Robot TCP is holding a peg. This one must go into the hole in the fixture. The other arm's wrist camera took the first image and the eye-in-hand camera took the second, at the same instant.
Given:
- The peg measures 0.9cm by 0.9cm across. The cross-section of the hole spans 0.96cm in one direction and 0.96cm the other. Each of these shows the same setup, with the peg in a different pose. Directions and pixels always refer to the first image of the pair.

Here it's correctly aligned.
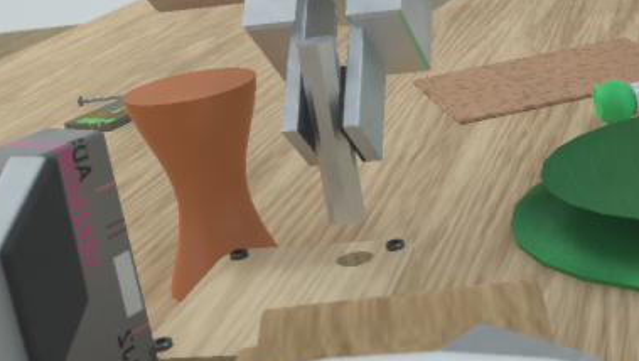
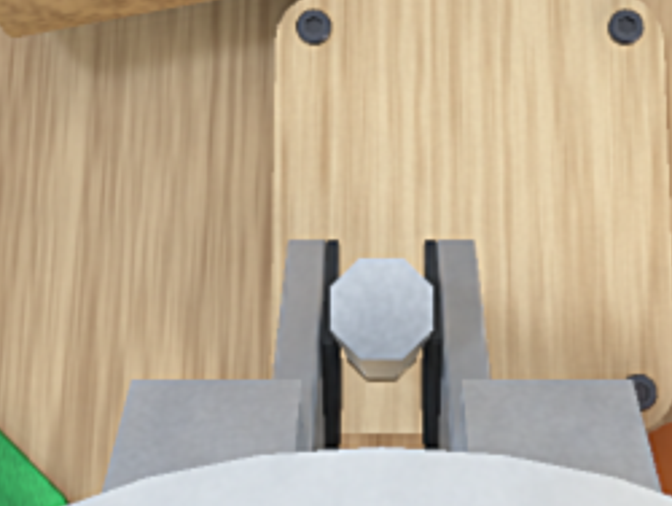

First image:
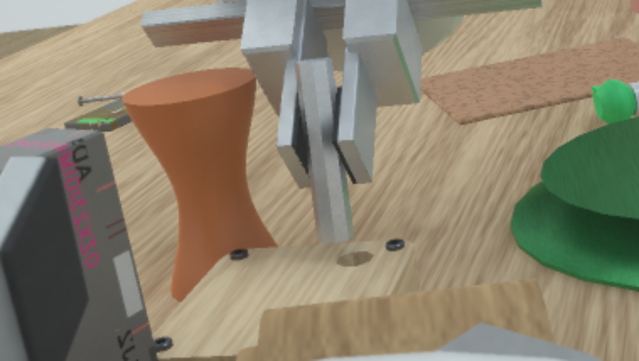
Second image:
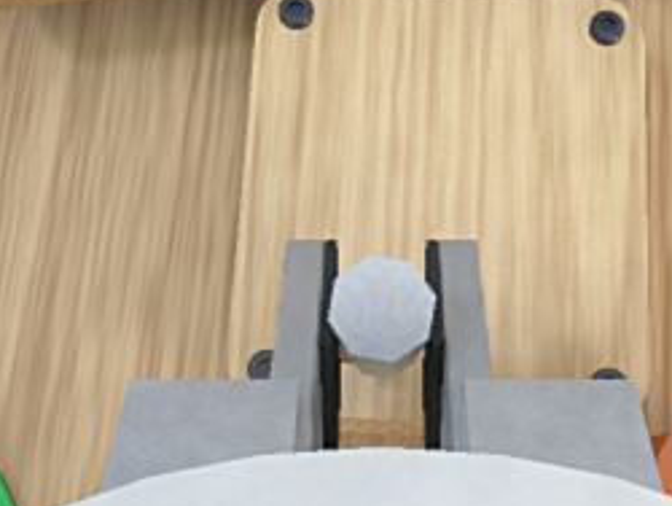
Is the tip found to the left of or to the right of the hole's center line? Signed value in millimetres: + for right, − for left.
-3.9
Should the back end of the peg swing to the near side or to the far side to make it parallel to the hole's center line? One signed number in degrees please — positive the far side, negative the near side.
-7
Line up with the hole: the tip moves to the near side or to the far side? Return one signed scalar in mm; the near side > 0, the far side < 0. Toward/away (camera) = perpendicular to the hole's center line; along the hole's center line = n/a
4.1
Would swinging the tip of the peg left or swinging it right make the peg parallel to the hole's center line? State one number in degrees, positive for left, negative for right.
-3
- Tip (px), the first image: (335, 238)
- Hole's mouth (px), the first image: (354, 258)
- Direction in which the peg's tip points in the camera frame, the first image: [0.11, 0.98, 0.16]
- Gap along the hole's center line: 5.0 mm

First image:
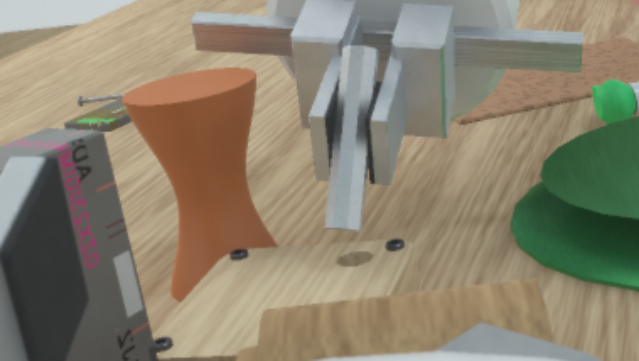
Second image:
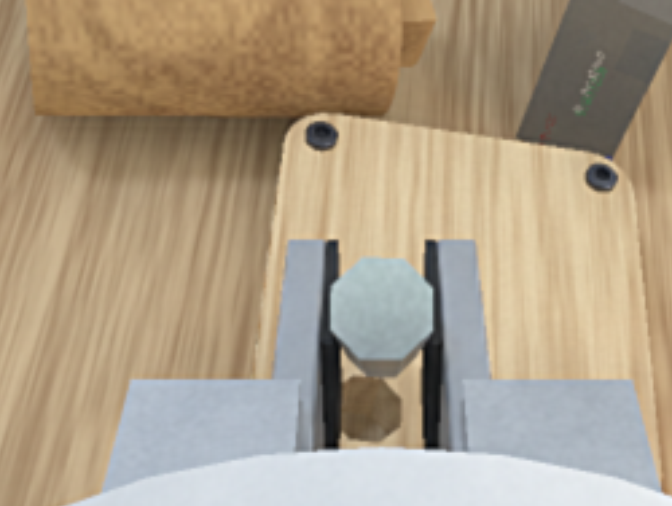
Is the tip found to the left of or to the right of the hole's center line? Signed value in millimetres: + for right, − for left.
-1.5
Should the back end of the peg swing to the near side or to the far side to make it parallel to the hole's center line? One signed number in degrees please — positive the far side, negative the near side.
-25
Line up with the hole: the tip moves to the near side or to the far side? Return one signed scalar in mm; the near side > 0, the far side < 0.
-4.0
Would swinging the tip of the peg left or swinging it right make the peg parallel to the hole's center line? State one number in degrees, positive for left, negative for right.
-16
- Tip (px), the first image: (343, 229)
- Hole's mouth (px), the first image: (354, 258)
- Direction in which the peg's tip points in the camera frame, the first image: [-0.08, 0.98, -0.16]
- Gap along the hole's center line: 10.1 mm

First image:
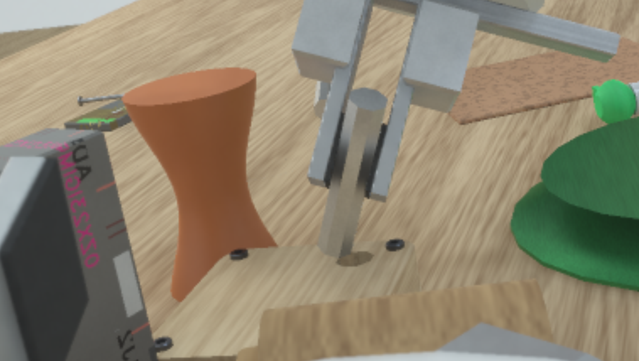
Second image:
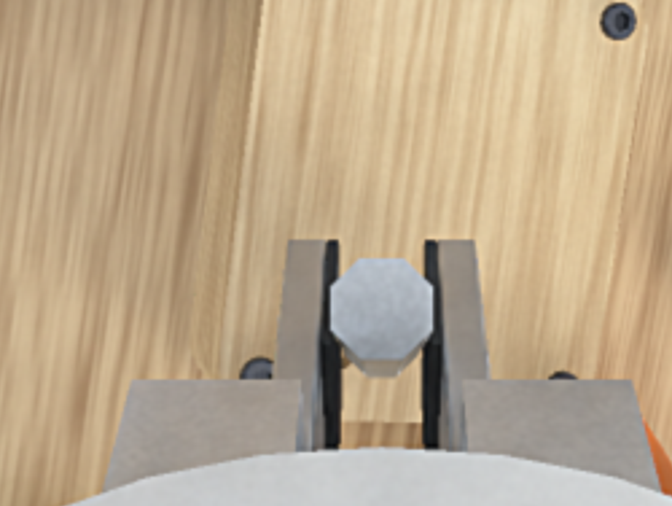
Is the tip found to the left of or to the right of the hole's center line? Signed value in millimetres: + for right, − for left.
-4.4
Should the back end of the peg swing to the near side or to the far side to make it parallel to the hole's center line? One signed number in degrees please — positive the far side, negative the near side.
23
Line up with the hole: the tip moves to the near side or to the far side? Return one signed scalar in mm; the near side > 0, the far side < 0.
1.6
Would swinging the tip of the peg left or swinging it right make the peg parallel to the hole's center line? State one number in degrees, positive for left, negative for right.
-17
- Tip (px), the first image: (335, 245)
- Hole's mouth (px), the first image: (354, 258)
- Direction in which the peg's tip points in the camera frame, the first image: [-0.22, 0.79, 0.57]
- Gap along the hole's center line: 4.1 mm

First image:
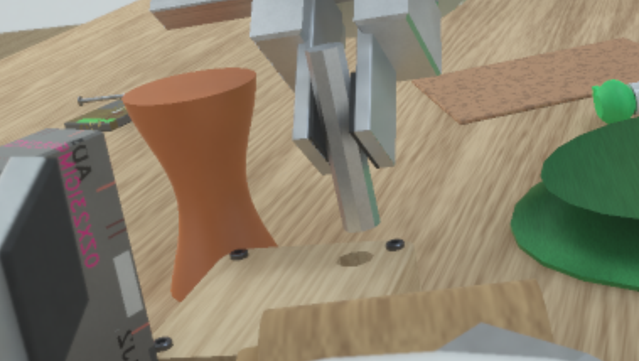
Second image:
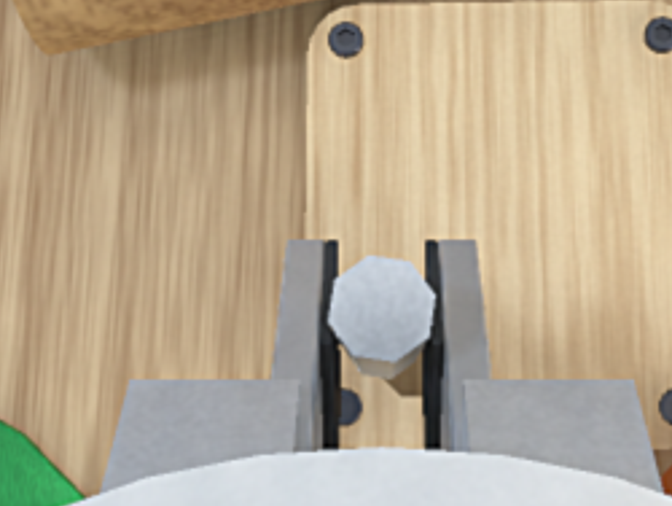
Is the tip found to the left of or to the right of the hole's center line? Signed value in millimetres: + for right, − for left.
3.4
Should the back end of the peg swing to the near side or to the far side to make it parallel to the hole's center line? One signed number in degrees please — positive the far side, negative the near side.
-2
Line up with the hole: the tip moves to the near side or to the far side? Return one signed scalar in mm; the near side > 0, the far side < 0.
-3.0
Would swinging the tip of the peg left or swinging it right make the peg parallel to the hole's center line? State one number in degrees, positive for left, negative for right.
2
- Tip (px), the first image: (362, 225)
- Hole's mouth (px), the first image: (354, 258)
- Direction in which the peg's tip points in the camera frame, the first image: [0.18, 0.95, 0.25]
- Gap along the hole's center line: 9.9 mm

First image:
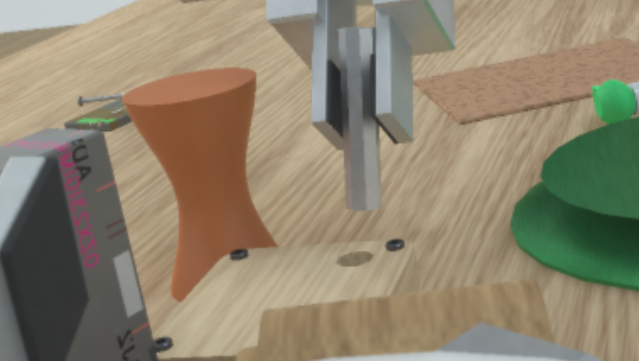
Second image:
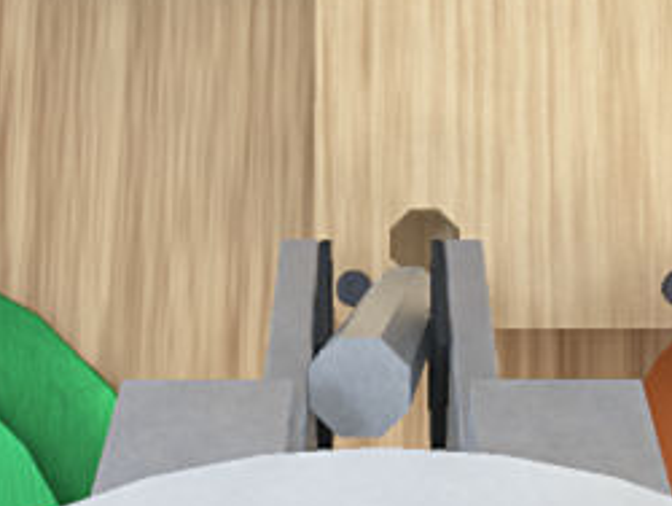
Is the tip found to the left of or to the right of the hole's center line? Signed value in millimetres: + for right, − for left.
4.8
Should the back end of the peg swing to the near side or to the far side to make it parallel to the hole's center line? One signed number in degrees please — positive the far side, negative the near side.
-9
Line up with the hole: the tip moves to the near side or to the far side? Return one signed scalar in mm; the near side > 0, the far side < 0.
7.0
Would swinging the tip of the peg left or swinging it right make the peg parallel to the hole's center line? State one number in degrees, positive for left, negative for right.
-7
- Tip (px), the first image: (364, 207)
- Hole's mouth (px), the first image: (354, 258)
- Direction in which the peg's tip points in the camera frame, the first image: [0.03, 0.99, 0.13]
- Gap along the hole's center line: 11.2 mm
